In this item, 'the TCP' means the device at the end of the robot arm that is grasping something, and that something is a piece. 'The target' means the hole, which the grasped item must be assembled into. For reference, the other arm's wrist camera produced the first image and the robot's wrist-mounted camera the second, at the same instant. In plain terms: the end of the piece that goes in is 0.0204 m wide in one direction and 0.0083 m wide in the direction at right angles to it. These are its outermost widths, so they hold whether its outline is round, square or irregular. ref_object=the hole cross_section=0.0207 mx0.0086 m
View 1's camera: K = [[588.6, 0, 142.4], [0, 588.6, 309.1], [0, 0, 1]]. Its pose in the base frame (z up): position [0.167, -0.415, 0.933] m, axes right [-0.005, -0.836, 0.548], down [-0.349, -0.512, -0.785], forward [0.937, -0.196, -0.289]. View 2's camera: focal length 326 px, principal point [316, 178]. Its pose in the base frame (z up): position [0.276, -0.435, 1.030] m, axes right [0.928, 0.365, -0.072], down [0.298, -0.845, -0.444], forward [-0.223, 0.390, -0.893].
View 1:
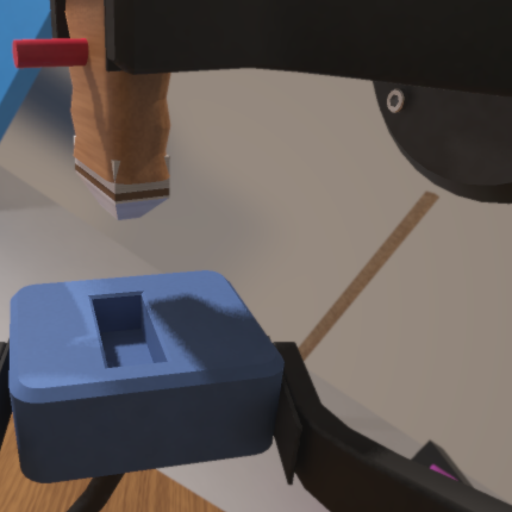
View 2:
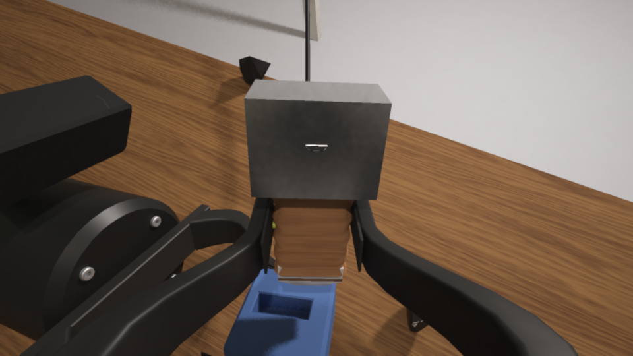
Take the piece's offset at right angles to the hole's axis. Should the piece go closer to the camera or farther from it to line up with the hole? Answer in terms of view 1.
Closer

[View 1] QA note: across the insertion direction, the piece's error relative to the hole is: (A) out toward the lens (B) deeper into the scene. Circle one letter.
B
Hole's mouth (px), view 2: [282, 305]
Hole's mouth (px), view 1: [126, 325]
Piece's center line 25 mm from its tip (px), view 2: [312, 222]

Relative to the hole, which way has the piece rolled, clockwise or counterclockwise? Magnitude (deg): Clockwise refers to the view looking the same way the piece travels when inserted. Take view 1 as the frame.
11° counterclockwise
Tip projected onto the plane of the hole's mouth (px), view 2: [310, 310]

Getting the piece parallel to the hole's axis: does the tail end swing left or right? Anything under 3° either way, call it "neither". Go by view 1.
neither

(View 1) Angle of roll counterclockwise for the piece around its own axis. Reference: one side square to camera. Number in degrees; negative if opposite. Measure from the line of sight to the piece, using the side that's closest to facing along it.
19
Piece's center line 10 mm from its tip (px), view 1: [117, 147]
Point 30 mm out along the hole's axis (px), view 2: [276, 241]

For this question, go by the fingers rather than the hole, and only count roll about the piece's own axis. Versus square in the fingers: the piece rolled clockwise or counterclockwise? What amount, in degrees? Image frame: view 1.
0°

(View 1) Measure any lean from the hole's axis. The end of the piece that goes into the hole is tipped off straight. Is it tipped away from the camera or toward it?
toward
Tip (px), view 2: [309, 281]
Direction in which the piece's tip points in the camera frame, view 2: [-0.04, 0.86, 0.50]
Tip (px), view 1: [119, 211]
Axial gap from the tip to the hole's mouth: 14.8 mm

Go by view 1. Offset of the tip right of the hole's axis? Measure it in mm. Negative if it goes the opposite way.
-0.8
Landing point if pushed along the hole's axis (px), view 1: [121, 293]
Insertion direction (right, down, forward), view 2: [0.01, 0.87, 0.49]

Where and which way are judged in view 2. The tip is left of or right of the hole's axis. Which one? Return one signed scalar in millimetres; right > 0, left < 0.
10.1

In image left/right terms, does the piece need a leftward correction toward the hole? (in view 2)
Yes
